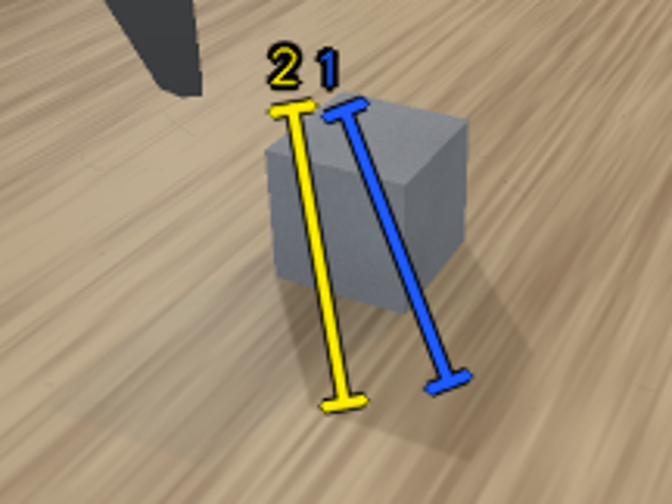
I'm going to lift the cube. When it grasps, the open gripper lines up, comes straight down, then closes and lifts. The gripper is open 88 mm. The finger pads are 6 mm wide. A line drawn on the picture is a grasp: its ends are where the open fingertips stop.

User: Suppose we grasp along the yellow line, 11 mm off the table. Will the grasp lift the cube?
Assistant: No.
